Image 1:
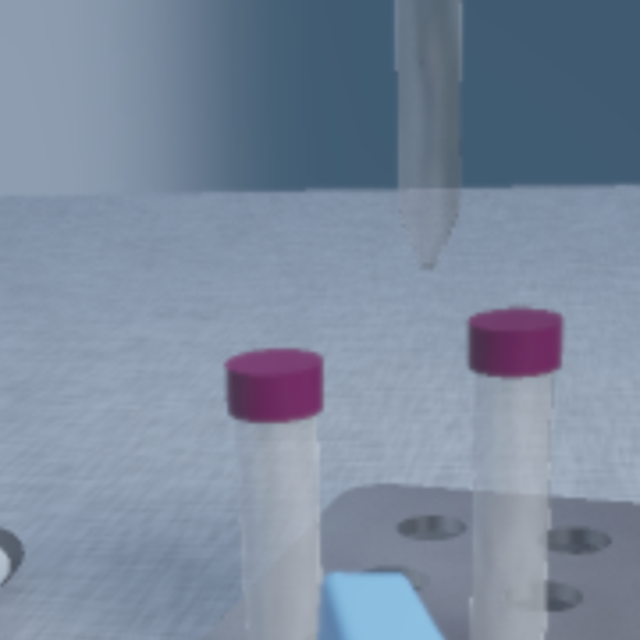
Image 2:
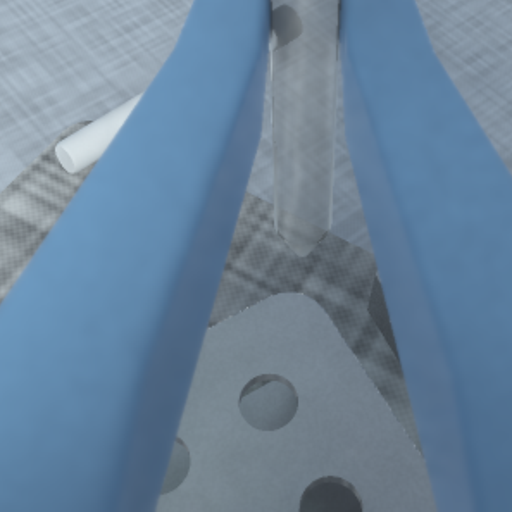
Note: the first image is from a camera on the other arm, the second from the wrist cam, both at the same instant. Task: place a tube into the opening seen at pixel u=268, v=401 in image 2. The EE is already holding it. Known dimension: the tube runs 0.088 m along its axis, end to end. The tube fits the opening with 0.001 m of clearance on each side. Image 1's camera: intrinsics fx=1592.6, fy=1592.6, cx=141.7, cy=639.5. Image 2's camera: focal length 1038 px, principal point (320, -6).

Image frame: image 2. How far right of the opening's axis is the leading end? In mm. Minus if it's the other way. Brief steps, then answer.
Leading end at (302, 250), opening at (268, 401)
Gap along the axis ≈ 42.6 mm
Pushed straight in, it lands at (300, 367)
Its miss has a component of 32.3 px right
Scale that way ≈ 4.9 px/mm
Offset = 32.3 / 4.9 = 6.6 mm
Answer: +6.6

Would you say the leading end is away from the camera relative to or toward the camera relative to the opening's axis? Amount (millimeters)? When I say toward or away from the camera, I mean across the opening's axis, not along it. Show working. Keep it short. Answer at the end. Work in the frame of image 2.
Image 2: leading end at (302, 250), opening at (268, 401)
Image 1: leading end at (428, 266), opening at (431, 527)
Let g be the gap along the axis, d the offset away from image 2's camera, and s the offset to the right in image 2
s ≈ 6.6 mm
In image 2 it looks 24.9 mm out along the axis: 0.44 g + 0.9 d - 0.03 s = 24.9
In image 1 it looks 43.3 mm out along the axis: 0.93 g + 0.25 d + 0.26 s = 43.3
Solving: g = 42.8 mm, d = 6.9 mm
Answer: Away, 6.9 mm

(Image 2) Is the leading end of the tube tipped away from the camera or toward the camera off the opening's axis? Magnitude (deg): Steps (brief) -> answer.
Leading end at (302, 250)
50 mm back along its center line: (304, 58)
If it were straight, that would be at (305, 57)
The difference has a component of 1.2 px toward the camera
At about 4.94 px/mm, that's 1.2 / 4.94 = 0.2 mm
Its rear end leans asin(0.2 / 50) = 0° that way
Answer: 0°

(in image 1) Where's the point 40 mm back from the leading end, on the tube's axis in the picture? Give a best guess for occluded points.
(429, 8)

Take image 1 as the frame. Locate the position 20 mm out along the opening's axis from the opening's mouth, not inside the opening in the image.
(431, 415)

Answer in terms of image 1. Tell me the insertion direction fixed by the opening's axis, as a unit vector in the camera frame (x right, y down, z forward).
[0.07, 0.91, 0.42]

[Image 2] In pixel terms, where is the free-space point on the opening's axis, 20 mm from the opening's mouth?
(267, 352)

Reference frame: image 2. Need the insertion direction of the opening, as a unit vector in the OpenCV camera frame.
[-0.02, 0.73, 0.68]

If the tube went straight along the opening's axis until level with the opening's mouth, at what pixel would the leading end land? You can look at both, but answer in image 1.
(428, 508)
